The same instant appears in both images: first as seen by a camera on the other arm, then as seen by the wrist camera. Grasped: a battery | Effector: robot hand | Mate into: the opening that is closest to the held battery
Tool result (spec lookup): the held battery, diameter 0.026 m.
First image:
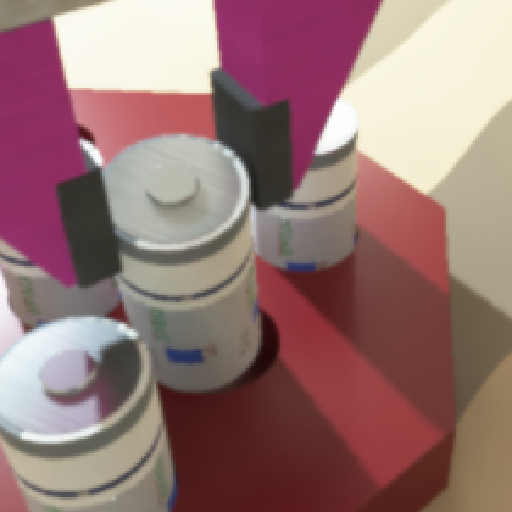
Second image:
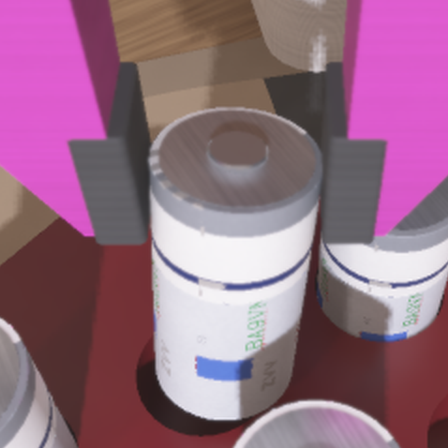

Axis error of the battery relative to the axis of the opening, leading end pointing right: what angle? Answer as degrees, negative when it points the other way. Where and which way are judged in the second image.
-6.8
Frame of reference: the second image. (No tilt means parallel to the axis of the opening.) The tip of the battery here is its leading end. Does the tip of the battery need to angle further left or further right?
Further right
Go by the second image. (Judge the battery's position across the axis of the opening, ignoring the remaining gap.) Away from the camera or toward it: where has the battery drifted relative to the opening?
Toward it
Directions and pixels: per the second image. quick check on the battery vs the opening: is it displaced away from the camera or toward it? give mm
toward the camera, 1.3 mm
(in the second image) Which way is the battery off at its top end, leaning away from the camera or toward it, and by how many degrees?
Away from the camera, 8.8°
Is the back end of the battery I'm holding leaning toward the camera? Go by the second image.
No.
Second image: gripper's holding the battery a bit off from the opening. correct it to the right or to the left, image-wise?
to the left
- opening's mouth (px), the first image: [218, 343]
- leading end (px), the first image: [199, 337]
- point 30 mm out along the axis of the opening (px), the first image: [205, 242]
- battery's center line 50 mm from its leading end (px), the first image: [172, 188]
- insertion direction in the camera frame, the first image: [-0.03, 0.76, 0.65]
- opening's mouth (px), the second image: [205, 370]
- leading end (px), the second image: [224, 363]
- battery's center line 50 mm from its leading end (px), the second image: [237, 155]
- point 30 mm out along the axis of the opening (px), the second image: [191, 285]
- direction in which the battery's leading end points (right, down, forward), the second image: [-0.09, 0.73, 0.67]
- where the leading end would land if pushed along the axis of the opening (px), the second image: [225, 372]
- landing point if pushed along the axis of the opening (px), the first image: [201, 349]
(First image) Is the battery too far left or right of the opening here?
left
